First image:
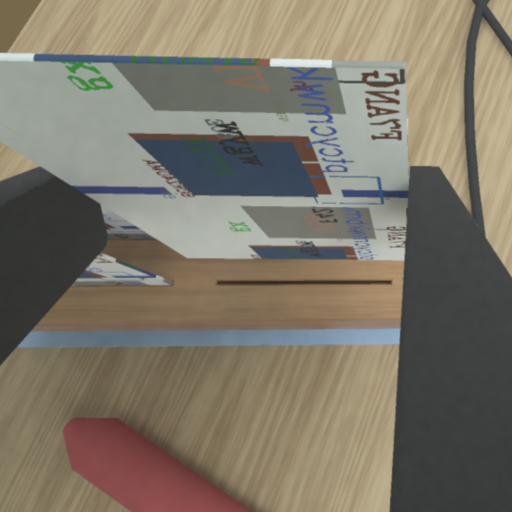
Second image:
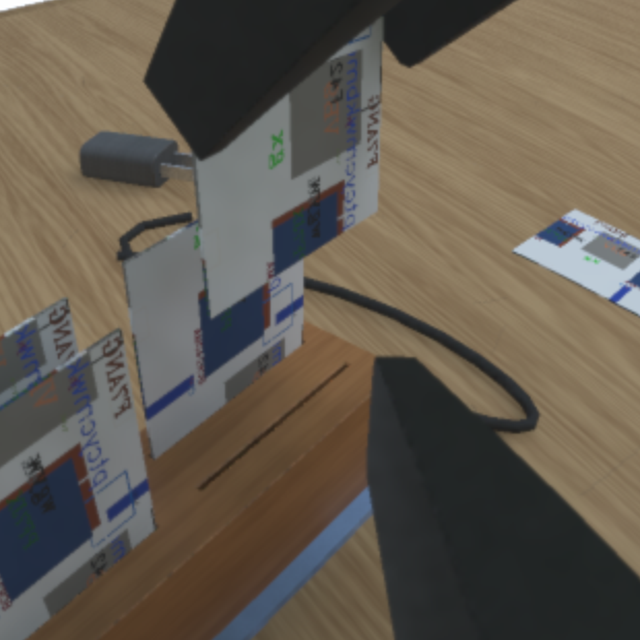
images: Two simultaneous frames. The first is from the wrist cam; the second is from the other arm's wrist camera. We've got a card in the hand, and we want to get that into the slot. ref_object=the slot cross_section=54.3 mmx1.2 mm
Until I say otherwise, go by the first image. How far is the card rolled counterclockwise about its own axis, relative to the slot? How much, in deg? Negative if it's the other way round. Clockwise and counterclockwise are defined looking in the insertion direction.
-1

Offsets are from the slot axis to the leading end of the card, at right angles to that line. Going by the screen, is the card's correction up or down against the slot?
The correction is up on the screen.

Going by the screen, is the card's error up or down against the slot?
The error is down on the screen.

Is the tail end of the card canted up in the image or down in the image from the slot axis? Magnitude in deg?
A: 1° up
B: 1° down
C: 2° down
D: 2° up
D

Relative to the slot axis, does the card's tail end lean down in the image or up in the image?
up
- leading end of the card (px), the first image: (300, 257)
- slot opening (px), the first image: (304, 282)
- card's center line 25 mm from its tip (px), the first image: (276, 228)
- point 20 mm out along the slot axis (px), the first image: (290, 270)
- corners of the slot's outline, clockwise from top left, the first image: (219, 280), (387, 279), (387, 283), (219, 284)
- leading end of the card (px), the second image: (300, 259)
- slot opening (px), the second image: (278, 420)
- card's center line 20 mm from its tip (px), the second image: (299, 171)
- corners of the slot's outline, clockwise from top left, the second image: (200, 483), (342, 364), (346, 366), (204, 486)
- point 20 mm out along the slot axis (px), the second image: (277, 354)
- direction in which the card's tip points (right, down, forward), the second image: [0.02, 0.75, 0.66]
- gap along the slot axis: 41.6 mm
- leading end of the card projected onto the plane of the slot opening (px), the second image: (299, 407)
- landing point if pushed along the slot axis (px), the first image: (325, 284)

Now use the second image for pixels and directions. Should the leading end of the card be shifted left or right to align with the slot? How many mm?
left, 4.8 mm
